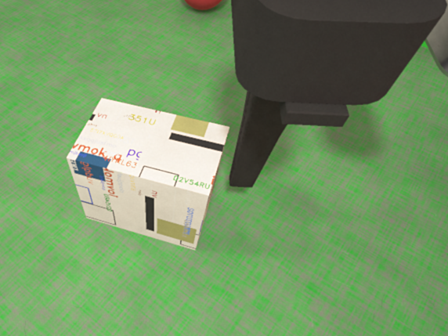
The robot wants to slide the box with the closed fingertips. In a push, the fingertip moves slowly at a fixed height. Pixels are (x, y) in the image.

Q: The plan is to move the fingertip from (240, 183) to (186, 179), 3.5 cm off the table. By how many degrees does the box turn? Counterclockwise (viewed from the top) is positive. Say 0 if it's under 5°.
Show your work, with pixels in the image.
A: In the image, it goes mostly left.
The center of mass is at (150, 177).
The push's line passes through the center of mass.
Pushing left, through the center of mass, slides it with almost no turn.
Answer: 0
